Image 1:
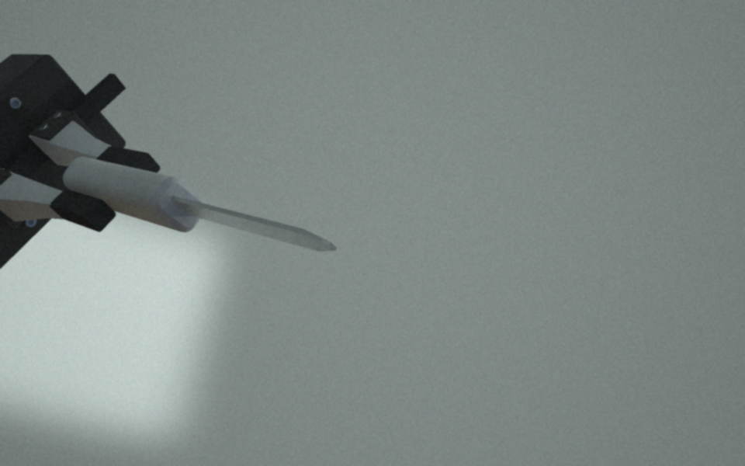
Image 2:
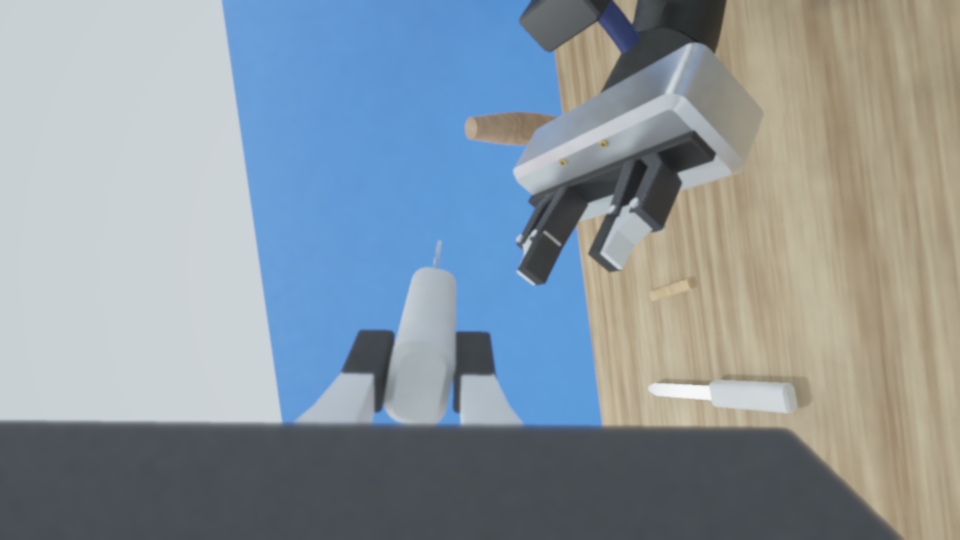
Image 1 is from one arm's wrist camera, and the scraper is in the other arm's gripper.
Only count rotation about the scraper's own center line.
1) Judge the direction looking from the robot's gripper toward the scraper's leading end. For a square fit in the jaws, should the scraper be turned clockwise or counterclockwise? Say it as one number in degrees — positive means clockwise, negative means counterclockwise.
-10
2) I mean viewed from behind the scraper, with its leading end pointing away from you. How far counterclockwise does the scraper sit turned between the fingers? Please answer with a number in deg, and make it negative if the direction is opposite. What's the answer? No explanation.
-10
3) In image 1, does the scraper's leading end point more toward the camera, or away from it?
Toward
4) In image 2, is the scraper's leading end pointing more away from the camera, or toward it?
Away
